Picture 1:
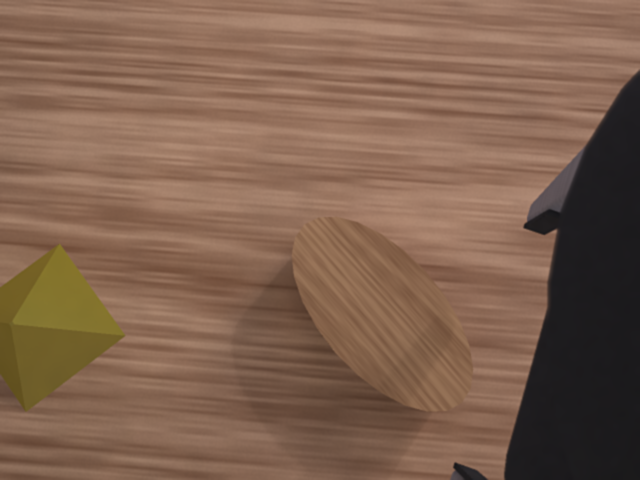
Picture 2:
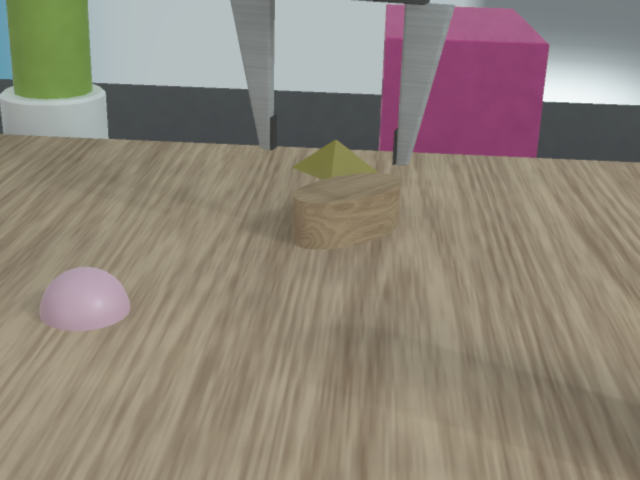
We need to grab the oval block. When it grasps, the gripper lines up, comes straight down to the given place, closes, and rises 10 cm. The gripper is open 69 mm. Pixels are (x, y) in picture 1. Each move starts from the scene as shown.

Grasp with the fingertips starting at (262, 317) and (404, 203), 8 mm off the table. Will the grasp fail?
No

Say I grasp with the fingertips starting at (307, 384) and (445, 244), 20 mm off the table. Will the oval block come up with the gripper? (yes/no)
yes

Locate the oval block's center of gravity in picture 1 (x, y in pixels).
(377, 313)

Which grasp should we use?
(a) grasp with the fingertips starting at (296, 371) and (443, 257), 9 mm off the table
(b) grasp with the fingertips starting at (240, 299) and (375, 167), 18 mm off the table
(a)

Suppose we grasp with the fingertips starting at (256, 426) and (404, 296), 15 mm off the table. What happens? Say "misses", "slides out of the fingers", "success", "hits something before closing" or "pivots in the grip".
hits something before closing

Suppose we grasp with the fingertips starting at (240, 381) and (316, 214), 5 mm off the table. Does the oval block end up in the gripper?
No.

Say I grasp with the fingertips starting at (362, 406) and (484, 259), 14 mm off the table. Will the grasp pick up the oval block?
Yes.

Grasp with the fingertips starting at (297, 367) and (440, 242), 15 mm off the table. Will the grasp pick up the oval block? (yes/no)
yes

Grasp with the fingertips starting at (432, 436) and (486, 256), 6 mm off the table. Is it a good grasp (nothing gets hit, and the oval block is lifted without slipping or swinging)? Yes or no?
No

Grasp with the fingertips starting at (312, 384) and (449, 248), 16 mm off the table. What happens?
It's held firmly, and lifts cleanly.
